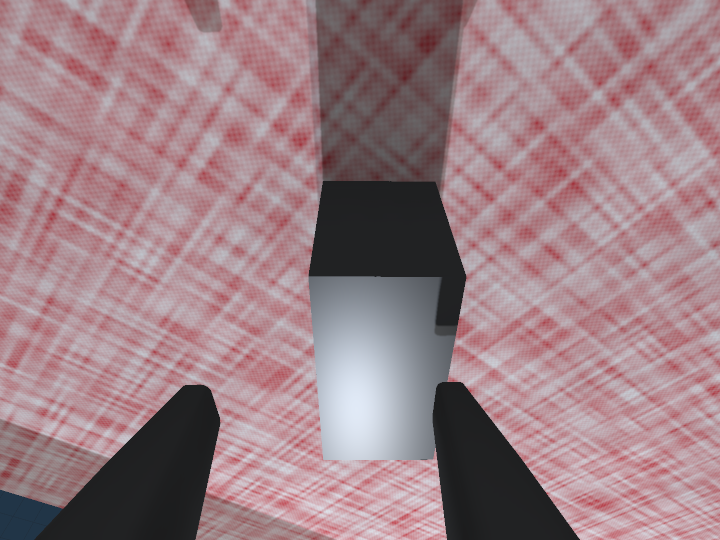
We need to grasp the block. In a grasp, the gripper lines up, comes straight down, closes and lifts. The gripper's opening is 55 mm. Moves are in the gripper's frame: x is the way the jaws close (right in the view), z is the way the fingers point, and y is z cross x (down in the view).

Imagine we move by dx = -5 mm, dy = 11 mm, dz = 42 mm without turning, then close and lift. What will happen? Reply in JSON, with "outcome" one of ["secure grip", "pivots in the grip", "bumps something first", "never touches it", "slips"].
{"outcome": "bumps something first"}

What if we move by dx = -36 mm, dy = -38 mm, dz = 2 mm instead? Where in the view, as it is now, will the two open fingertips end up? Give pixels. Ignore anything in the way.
(2, 281) and (271, 277)

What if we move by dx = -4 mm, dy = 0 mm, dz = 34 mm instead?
(232, 314) and (407, 312)

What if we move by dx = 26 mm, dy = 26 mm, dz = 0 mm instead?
(324, 460) and (517, 458)
